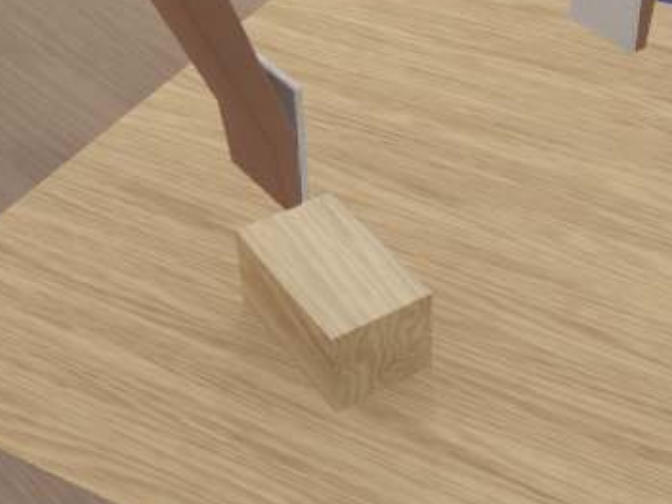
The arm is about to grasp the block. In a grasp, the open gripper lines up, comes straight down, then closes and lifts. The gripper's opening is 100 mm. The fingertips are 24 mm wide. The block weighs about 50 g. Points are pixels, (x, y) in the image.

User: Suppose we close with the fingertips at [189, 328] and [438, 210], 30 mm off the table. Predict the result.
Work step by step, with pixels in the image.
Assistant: Way in: clear.
The fingers overlap it by 4 mm from their tips.
Width at the pads: 38 mm
Once gripped, the pads press on it head-on.
Weight: about 50 g
Center of mass: [332, 298], 3 mm horizontally from the middle of where it's gripped
The pads can hold that.
Answer: It's held firmly, and lifts cleanly.
